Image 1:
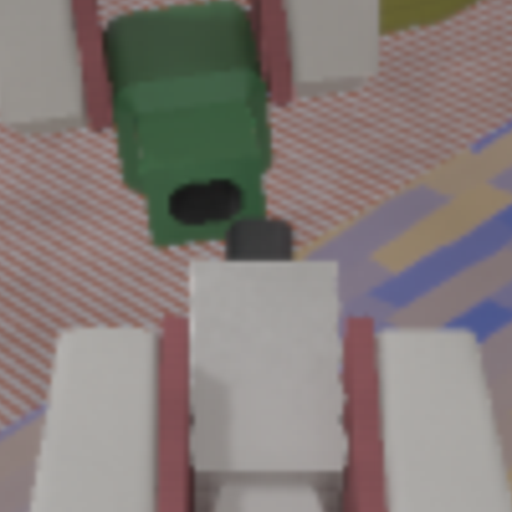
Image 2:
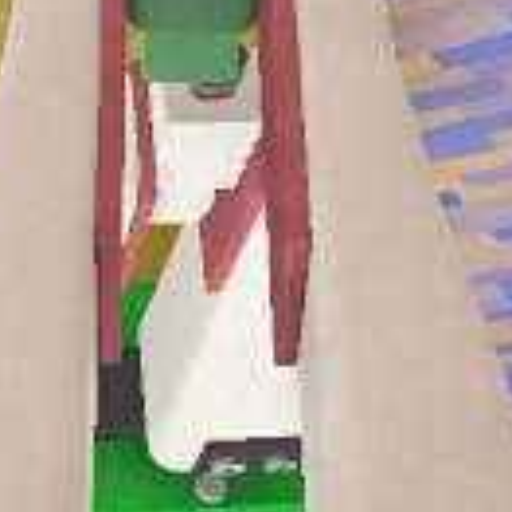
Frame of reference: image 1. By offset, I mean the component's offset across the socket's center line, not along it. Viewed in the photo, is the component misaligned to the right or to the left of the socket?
Right
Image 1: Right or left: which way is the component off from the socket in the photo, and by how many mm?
Right, 3.3 mm
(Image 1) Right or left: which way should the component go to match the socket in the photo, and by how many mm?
Left, 3.3 mm
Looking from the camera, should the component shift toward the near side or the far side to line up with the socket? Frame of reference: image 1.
Near side
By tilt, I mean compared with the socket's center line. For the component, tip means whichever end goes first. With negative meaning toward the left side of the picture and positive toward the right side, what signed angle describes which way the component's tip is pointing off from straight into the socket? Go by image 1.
+7°
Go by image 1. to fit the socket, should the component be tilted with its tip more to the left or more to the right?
left
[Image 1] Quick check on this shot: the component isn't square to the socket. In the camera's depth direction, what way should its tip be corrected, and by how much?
Away from the camera, 8°
